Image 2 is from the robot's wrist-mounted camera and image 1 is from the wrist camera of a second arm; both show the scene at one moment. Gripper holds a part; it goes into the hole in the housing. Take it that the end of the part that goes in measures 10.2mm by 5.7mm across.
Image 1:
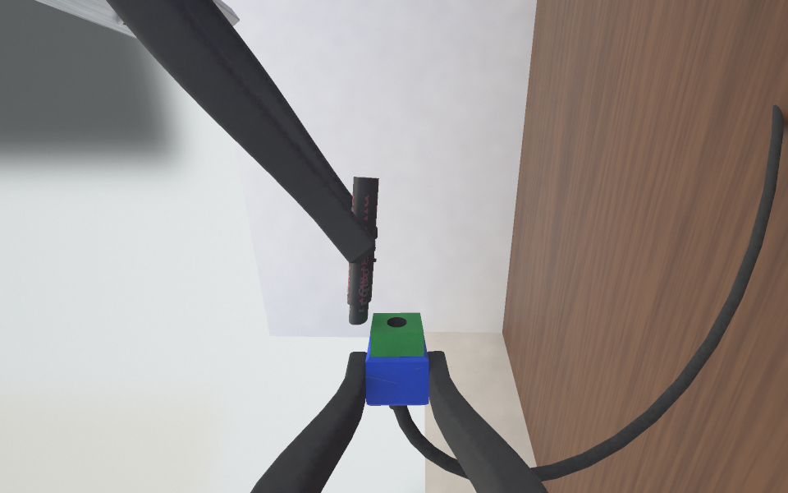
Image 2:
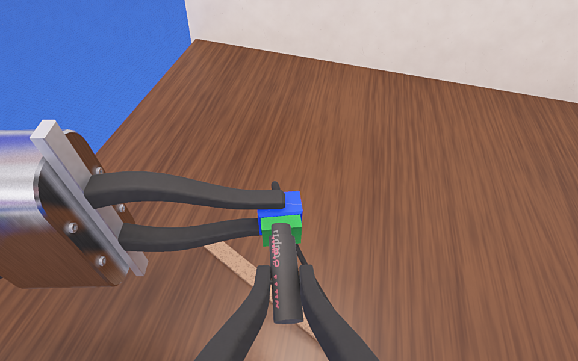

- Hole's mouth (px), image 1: [396, 322]
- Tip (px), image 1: [358, 320]
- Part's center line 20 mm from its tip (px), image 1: [361, 261]
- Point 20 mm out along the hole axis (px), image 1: [396, 263]
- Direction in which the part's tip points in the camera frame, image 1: [-0.07, 0.98, 0.18]
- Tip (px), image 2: [280, 225]
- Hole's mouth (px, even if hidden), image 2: [282, 237]
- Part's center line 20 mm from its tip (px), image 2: [283, 262]
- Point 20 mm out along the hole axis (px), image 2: [285, 271]
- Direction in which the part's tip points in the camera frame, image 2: [-0.09, -0.81, 0.58]
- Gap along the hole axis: 0.9 mm
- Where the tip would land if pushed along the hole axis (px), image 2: [280, 223]
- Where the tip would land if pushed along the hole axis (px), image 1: [358, 323]
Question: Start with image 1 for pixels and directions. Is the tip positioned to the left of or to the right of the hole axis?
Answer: Left
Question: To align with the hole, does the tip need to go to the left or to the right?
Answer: Right
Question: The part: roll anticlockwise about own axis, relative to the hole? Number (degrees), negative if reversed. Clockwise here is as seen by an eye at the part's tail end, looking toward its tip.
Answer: -14
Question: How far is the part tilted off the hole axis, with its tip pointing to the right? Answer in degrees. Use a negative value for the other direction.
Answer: -4
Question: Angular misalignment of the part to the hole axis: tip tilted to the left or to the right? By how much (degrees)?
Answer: 4 degrees left
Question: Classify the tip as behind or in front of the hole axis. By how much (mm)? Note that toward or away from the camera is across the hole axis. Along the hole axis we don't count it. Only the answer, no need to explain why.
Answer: 0.0 mm
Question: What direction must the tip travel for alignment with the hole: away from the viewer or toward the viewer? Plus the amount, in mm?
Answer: 0.0 mm
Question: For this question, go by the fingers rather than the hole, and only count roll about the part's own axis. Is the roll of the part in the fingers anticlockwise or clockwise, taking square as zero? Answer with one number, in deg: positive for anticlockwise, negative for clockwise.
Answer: -14
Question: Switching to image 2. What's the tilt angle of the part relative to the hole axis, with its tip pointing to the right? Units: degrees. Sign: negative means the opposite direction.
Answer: 1
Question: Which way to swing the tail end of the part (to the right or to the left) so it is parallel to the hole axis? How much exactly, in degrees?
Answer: 1 degree right
